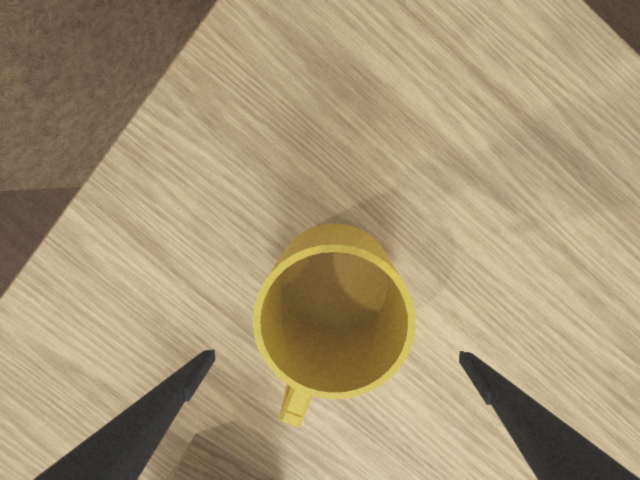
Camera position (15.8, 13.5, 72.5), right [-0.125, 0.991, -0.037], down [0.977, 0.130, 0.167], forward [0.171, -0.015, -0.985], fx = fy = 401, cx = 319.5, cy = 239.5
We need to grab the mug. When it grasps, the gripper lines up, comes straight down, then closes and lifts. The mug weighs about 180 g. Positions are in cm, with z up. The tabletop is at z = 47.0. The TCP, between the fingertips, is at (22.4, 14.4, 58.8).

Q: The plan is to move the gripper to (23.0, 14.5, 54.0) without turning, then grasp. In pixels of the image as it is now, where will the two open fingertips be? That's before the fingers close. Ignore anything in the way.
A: (243, 323) and (427, 324)

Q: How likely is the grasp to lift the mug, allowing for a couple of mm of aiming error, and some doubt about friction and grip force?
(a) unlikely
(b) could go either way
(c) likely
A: c

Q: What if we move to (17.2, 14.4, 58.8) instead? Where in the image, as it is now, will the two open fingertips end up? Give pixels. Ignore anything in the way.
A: (227, 215) and (487, 213)

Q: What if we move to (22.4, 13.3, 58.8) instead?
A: (186, 350) and (429, 352)

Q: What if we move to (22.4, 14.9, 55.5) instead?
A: (247, 323) and (446, 324)

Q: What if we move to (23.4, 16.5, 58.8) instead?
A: (268, 388) and (510, 390)
